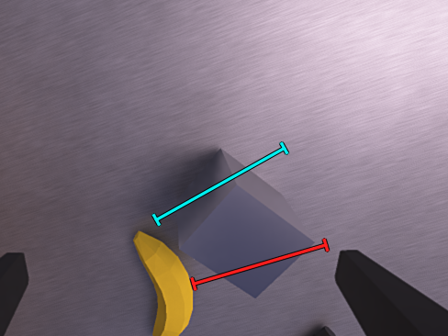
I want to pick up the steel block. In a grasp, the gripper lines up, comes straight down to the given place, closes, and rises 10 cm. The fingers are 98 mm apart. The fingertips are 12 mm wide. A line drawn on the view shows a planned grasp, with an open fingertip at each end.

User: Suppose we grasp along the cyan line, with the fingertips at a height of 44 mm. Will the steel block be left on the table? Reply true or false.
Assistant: true
